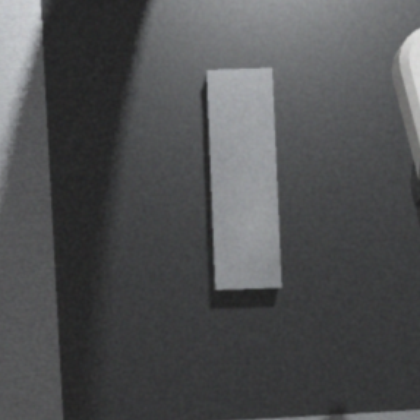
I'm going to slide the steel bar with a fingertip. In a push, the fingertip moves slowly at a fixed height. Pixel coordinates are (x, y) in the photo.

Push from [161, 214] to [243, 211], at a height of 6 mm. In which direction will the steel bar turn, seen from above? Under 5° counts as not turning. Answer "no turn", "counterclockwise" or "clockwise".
counterclockwise
